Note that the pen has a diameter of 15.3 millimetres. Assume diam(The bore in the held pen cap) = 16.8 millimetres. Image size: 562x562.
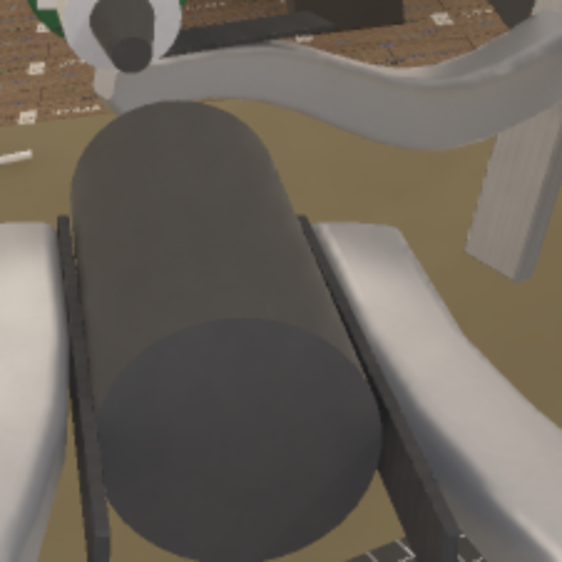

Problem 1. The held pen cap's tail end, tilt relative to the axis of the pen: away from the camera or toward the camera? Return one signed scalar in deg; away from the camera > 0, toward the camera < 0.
-8

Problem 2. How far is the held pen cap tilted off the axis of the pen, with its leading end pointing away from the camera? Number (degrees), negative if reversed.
8
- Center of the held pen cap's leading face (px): (173, 195)
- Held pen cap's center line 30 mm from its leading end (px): (221, 384)
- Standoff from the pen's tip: 27 mm
